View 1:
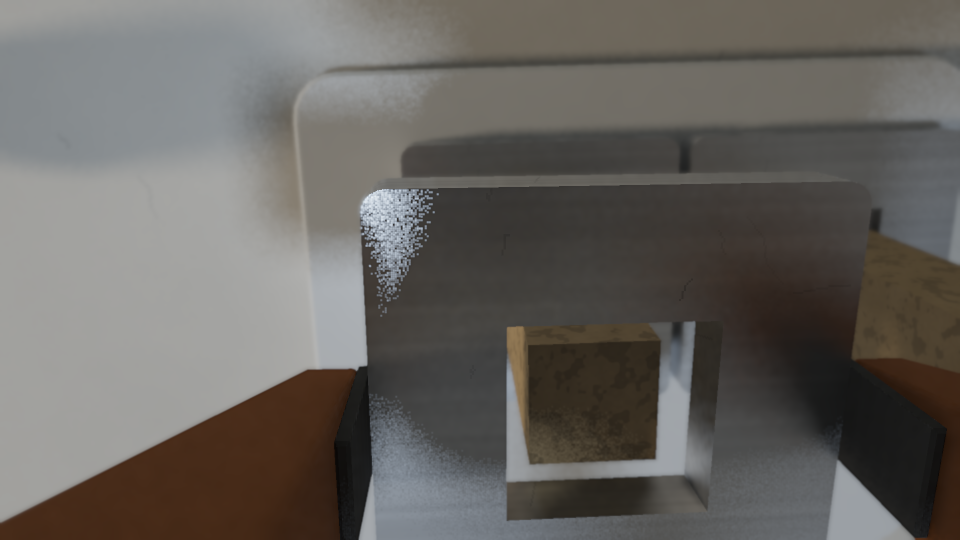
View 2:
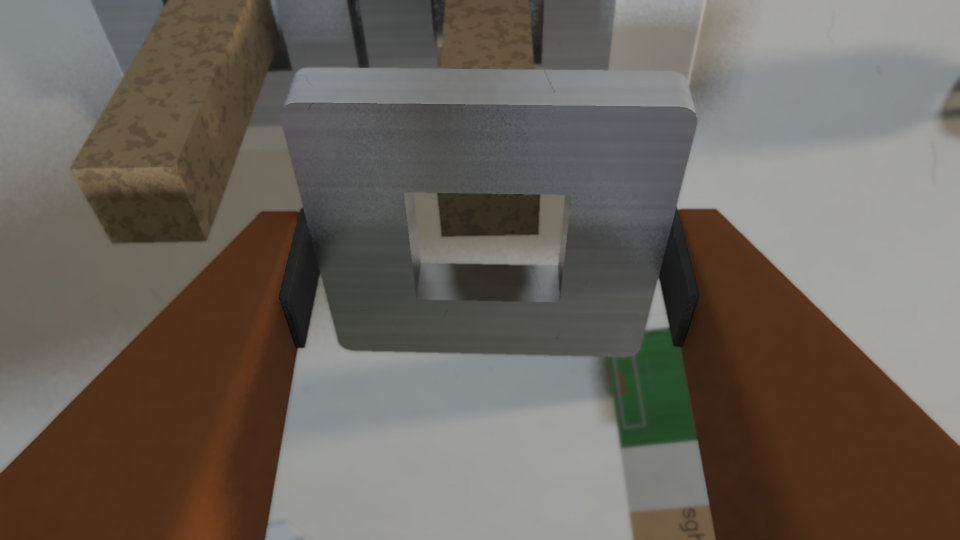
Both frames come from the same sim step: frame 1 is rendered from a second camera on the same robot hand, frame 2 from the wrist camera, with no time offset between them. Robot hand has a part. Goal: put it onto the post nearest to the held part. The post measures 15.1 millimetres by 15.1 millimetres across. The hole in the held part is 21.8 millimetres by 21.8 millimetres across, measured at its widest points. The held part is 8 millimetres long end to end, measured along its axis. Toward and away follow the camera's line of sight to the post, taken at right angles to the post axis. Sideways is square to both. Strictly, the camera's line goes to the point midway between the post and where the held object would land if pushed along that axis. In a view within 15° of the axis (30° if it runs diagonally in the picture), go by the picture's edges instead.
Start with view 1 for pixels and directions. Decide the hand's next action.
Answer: It's lined up and straight, so slide it straight on.
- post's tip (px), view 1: (593, 403)
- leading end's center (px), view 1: (595, 392)
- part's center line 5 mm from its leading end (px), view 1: (606, 412)
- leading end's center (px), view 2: (489, 214)
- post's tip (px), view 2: (488, 199)
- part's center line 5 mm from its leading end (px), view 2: (488, 238)
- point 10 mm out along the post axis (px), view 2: (489, 248)
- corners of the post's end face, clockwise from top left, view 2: (433, 160), (541, 158), (538, 235), (441, 237)
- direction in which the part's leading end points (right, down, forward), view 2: [0.04, -0.74, 0.67]
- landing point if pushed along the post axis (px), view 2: (489, 209)
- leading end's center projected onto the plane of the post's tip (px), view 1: (594, 388)
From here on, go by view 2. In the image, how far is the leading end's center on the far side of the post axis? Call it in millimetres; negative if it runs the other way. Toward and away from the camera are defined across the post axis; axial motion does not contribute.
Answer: 1.9
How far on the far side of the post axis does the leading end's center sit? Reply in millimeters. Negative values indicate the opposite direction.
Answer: 1.9
